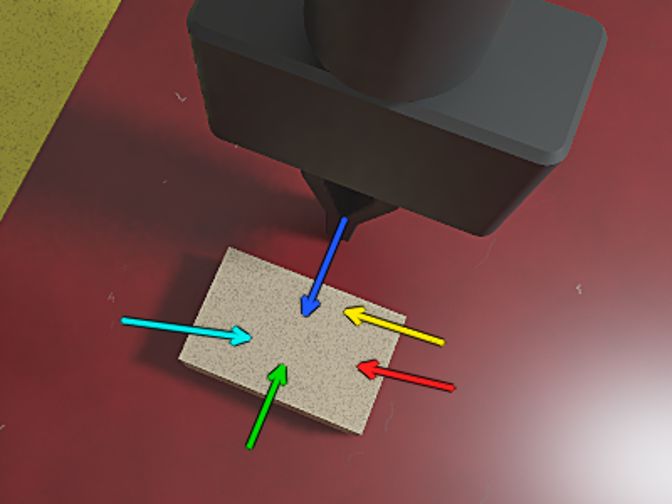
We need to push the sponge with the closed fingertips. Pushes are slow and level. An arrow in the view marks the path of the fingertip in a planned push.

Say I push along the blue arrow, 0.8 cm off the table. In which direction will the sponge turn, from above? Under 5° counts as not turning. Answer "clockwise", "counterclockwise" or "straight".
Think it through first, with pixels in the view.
The push goes from (344, 219) to (305, 312).
In the view, it goes mostly down.
The center of mass is at (292, 342).
The push's line passes through the center of mass.
Pushing down, through the center of mass, slides it with almost no turn.
Answer: straight
